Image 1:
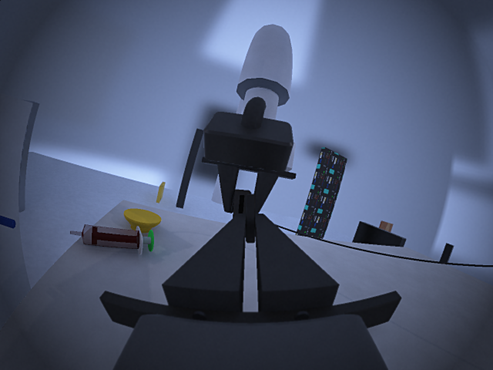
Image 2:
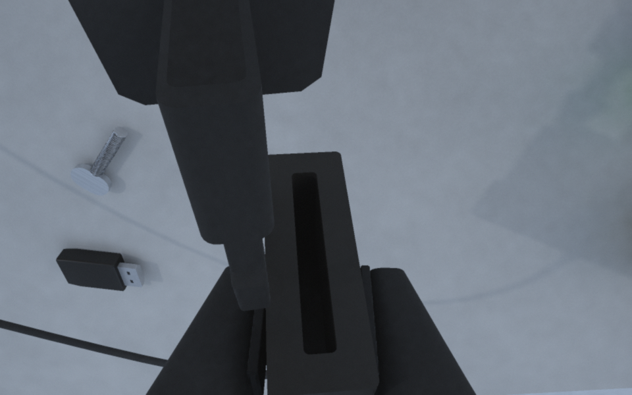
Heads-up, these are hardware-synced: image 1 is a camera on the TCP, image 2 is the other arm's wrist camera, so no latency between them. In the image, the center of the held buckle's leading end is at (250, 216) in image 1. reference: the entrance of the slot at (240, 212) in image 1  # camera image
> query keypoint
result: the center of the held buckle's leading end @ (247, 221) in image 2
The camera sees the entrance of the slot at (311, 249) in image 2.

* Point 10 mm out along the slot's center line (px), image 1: (240, 212)
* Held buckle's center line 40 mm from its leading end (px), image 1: (250, 218)
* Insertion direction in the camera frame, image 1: [0.00, 0.09, 1.00]
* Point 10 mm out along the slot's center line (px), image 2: (311, 215)
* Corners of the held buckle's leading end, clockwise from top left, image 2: (229, 155), (253, 152), (271, 307), (240, 311)
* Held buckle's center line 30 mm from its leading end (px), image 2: (222, 69)
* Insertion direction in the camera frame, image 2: [-0.02, 0.63, 0.78]
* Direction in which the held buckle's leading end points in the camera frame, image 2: [-0.02, 0.63, 0.78]
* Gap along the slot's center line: 4.6 mm
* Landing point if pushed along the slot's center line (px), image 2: (250, 236)
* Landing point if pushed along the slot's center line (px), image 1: (250, 216)
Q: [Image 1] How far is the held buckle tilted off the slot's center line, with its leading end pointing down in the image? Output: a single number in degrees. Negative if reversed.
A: 0
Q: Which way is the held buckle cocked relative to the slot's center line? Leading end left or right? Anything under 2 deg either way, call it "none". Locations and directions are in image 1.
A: none
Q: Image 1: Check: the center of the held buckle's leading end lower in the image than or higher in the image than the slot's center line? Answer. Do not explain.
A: Lower
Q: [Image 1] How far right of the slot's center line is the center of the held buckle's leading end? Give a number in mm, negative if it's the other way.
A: 10.2
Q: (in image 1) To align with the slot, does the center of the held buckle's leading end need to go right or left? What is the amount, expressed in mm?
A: Left, 10.2 mm
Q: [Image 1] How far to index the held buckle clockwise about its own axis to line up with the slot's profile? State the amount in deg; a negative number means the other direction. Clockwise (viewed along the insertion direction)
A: 5
